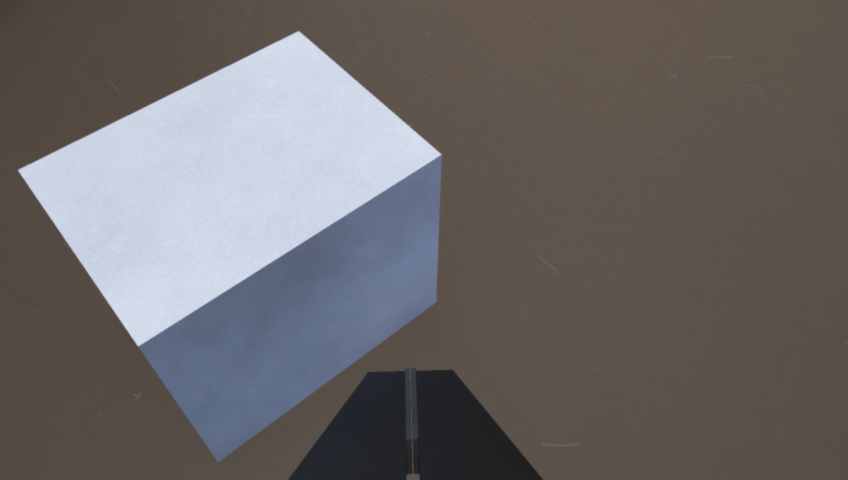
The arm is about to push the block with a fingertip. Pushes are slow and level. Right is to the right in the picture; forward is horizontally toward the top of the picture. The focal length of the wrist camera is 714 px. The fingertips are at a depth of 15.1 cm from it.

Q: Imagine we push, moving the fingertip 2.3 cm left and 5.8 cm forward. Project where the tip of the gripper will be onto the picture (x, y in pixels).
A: (326, 176)

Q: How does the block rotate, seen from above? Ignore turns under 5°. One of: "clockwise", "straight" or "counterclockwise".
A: counterclockwise

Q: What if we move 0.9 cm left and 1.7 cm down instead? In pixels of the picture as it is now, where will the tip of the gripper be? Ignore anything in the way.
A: (372, 414)

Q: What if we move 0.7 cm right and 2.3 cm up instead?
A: (448, 330)

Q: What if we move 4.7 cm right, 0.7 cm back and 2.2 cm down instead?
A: (614, 451)

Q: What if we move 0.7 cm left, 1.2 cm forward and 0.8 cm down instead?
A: (379, 348)

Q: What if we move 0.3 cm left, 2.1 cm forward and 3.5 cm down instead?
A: (402, 365)

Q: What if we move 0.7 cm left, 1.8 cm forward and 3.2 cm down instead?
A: (385, 369)
